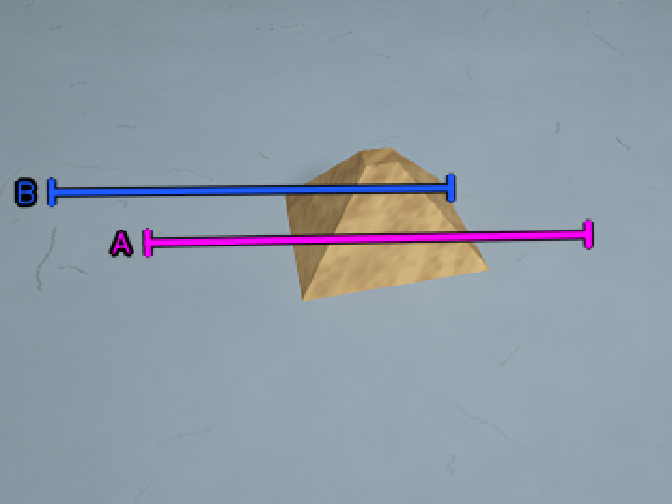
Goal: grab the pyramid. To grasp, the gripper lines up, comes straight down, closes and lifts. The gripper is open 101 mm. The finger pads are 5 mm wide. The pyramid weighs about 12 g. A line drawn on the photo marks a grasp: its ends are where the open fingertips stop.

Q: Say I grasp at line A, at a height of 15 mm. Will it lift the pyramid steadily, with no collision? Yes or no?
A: No
